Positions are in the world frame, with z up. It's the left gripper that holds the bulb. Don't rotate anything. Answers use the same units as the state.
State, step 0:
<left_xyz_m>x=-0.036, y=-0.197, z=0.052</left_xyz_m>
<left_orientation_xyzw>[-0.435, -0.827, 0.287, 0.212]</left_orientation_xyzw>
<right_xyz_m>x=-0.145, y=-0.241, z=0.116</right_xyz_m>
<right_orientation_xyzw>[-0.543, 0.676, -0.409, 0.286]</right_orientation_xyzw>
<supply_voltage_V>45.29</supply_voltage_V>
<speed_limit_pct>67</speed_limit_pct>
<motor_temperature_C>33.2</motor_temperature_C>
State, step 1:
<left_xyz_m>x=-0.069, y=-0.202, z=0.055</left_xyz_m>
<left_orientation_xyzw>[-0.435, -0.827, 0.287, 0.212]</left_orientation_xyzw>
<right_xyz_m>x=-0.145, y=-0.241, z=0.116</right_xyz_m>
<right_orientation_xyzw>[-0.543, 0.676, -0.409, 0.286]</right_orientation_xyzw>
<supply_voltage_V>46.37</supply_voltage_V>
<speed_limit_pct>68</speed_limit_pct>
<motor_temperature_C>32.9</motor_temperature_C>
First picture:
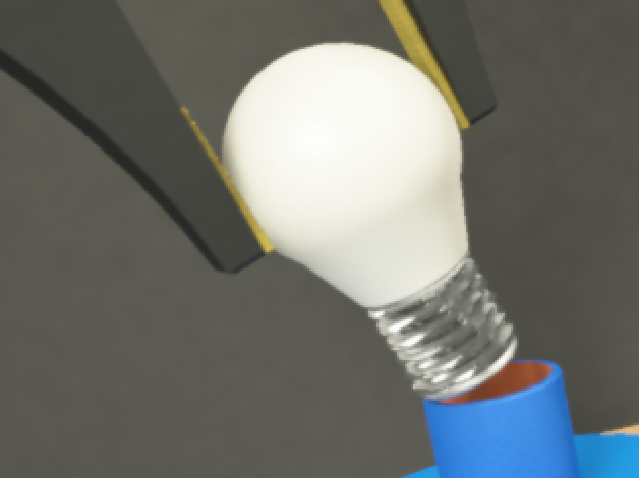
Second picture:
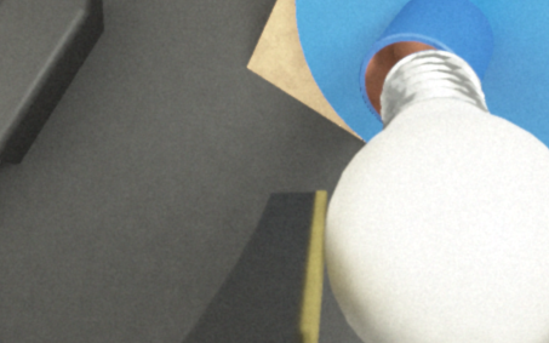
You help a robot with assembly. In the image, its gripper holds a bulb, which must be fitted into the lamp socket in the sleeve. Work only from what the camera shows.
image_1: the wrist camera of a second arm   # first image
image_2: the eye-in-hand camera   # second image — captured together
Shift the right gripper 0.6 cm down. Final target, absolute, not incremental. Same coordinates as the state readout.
x=-0.145, y=-0.241, z=0.110
